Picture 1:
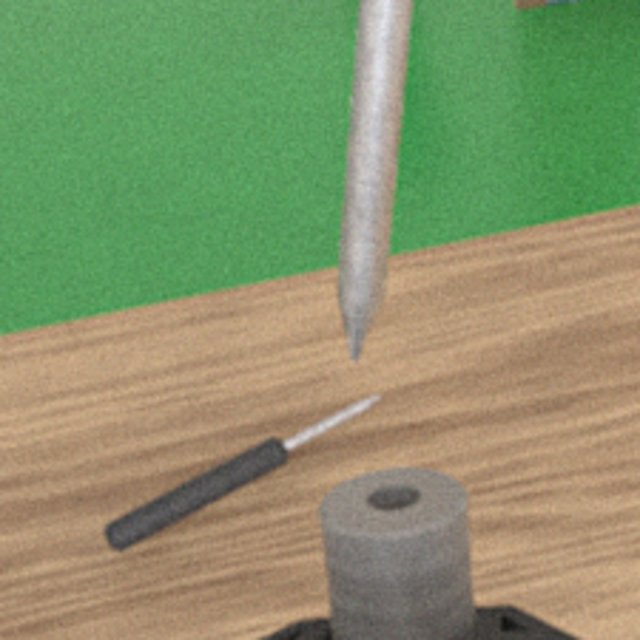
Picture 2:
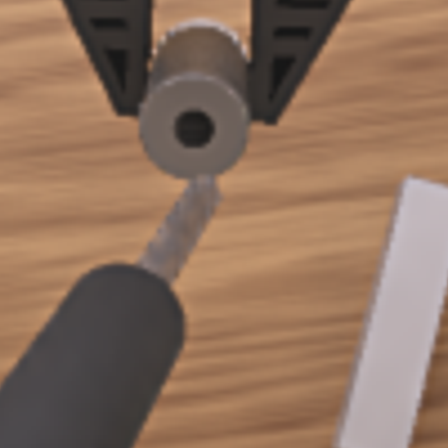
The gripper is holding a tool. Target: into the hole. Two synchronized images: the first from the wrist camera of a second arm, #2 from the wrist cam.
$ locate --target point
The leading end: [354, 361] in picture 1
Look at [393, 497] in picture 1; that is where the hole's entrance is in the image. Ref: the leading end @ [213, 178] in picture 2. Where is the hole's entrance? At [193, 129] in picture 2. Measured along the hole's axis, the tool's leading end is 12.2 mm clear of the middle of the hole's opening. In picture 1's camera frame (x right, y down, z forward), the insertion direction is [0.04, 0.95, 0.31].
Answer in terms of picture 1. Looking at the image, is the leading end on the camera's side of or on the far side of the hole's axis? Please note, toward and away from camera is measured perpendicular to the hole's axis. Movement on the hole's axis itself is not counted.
far side

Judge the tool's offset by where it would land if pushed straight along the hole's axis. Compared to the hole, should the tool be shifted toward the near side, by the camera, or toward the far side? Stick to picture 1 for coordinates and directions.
Toward the near side, 2.4 mm.

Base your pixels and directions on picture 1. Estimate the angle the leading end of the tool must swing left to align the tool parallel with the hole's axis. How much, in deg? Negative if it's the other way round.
-10

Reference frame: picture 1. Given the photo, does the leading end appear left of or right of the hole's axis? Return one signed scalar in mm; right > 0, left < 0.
-2.3

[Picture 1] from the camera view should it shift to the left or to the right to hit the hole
to the right
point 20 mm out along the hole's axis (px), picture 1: [374, 278]
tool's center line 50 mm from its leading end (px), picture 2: [95, 370]
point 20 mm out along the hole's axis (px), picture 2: [188, 180]
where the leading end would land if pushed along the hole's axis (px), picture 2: [214, 147]
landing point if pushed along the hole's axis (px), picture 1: [366, 488]

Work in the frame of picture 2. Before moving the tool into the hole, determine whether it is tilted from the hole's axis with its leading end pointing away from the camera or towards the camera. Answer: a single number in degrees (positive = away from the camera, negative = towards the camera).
-1

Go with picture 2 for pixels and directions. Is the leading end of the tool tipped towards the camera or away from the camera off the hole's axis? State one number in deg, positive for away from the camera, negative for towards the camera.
-1
